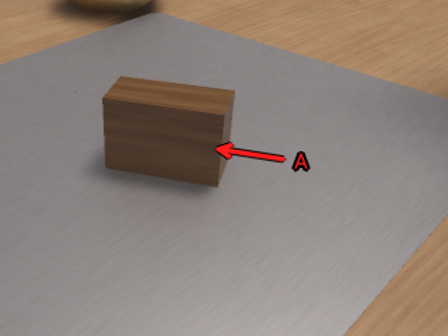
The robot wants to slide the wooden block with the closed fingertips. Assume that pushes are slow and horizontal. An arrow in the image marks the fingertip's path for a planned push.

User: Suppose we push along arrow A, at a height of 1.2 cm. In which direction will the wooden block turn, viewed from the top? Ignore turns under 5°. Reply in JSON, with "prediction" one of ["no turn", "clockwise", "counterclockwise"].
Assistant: {"prediction": "no turn"}
